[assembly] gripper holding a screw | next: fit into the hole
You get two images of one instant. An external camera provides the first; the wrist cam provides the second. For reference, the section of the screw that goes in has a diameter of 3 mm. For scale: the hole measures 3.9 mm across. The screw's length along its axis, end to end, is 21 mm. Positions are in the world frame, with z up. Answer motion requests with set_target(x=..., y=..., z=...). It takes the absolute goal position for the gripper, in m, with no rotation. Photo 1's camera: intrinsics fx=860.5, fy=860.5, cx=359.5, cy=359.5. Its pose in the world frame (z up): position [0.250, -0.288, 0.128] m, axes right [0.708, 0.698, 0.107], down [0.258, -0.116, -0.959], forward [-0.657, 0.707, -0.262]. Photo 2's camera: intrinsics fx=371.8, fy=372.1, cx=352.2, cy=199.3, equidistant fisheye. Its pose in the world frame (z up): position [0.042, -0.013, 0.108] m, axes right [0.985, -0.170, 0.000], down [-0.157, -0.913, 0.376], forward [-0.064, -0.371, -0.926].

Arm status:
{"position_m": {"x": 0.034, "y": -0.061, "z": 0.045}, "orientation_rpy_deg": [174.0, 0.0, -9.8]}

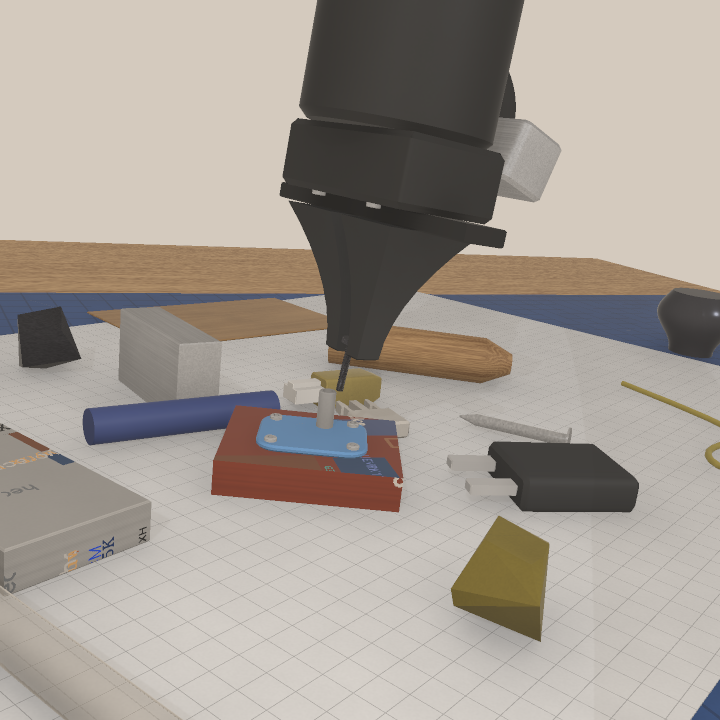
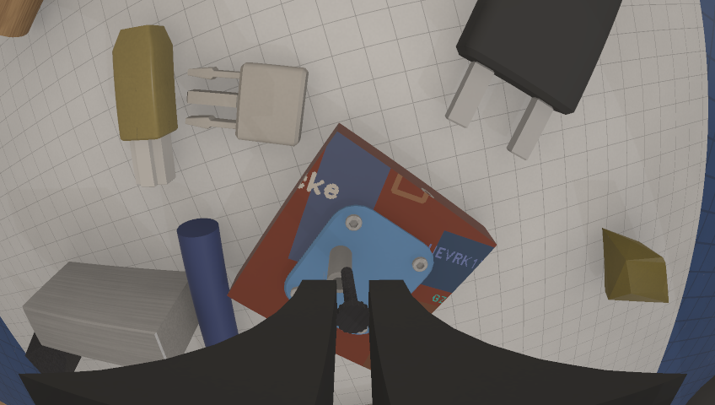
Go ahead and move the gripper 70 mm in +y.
set_target(x=0.034, y=0.009, z=0.045)
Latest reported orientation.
[174.0, 0.0, -9.8]
